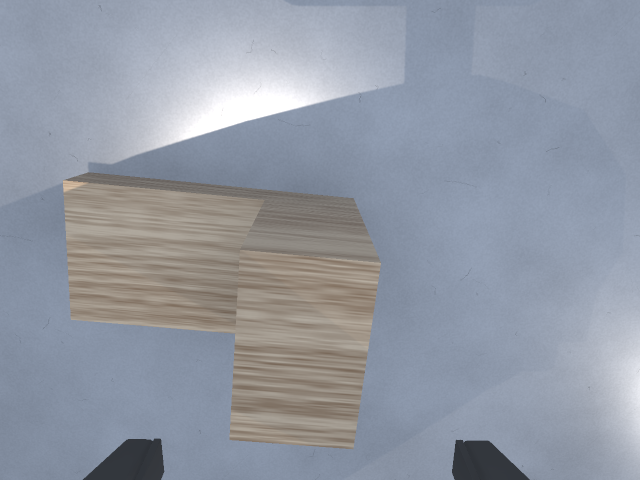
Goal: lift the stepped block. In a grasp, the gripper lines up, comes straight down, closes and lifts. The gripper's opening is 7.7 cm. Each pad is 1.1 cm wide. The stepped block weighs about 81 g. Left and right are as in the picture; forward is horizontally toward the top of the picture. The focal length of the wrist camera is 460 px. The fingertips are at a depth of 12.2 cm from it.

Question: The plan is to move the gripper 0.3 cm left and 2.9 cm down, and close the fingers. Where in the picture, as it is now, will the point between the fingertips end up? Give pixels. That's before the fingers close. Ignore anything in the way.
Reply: [299, 390]

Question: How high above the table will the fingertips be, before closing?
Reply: 2.6 cm

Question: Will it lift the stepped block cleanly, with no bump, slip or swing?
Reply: No
